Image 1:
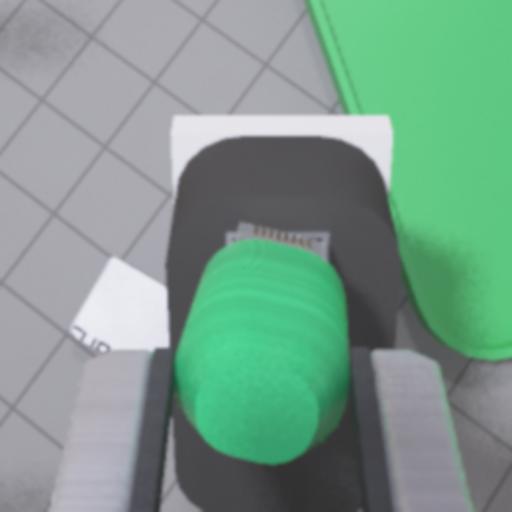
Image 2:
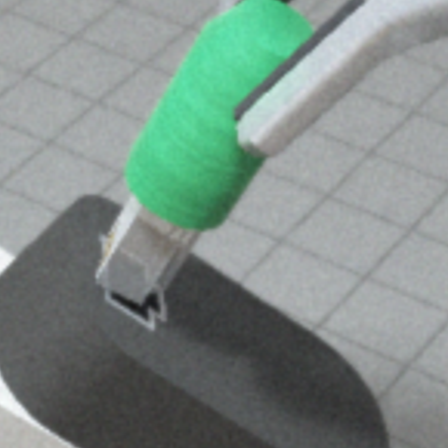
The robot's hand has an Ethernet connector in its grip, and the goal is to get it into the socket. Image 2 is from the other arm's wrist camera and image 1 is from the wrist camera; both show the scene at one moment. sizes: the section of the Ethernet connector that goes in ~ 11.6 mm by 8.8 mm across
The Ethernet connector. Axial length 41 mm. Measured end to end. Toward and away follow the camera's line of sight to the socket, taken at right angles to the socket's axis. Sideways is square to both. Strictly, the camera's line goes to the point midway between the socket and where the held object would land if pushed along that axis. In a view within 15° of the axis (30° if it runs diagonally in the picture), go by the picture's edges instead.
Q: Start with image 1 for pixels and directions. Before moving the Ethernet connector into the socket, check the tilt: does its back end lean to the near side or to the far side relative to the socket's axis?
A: Near side

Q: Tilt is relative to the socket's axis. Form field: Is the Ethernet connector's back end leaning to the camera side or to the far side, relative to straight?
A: The back end leans 17° to the camera side.

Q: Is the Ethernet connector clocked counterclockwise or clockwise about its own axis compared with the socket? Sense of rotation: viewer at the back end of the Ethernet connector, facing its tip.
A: Clockwise

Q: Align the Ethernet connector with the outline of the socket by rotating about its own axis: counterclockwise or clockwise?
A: Counterclockwise

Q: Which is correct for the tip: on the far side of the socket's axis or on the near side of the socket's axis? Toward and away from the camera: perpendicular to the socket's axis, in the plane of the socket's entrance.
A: Near side
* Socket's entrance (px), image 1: [277, 259]
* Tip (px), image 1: [277, 254]
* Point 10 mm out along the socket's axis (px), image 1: [278, 308]
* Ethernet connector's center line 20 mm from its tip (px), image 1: [269, 317]
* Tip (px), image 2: [124, 267]
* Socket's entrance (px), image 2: [127, 282]
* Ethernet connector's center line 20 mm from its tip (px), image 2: [195, 156]
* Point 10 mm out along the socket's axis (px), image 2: [180, 234]
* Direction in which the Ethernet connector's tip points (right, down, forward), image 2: [-0.33, 0.62, 0.72]
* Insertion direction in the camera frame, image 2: [-0.59, 0.55, 0.59]
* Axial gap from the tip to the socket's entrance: 1.6 mm
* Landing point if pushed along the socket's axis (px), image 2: [116, 275]
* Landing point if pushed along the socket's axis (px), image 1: [277, 247]
